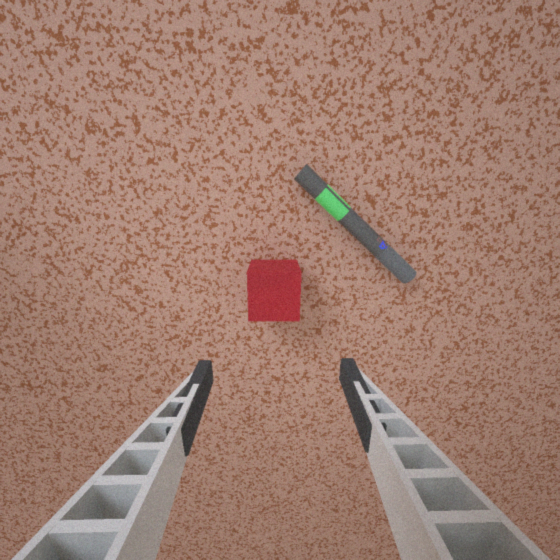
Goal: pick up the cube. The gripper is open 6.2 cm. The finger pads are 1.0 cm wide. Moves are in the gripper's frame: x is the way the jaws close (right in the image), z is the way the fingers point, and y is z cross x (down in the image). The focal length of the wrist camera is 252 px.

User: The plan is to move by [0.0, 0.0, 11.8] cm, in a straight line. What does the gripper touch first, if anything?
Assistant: Nothing
